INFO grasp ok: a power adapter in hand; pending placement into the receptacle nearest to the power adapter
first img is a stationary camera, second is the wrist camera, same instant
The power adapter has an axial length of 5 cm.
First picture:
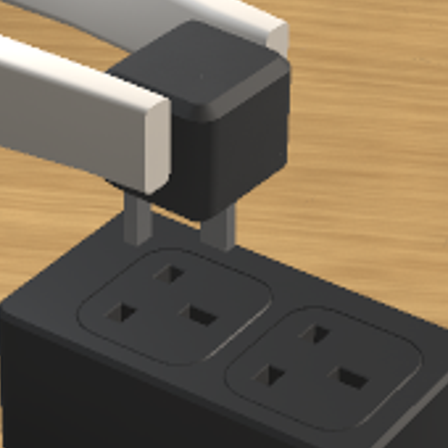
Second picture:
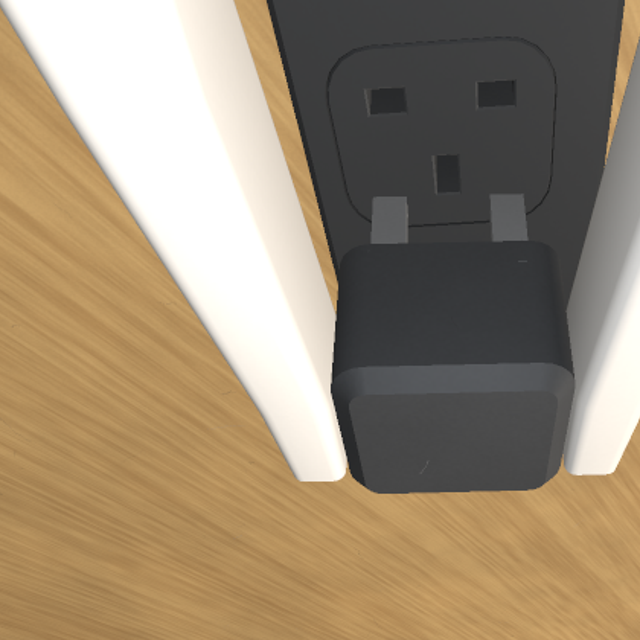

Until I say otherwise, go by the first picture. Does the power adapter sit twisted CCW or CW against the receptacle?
It sits twisted 2.6° CW.
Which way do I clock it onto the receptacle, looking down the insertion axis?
Counterclockwise
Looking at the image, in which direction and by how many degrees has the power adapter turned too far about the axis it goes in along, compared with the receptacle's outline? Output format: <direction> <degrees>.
clockwise 2.6
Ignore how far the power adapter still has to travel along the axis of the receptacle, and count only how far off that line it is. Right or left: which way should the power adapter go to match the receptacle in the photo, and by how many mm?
Left, 5 mm
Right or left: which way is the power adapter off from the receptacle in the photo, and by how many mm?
Right, 5 mm
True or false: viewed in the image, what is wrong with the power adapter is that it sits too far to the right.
True
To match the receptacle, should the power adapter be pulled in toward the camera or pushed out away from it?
Pushed out
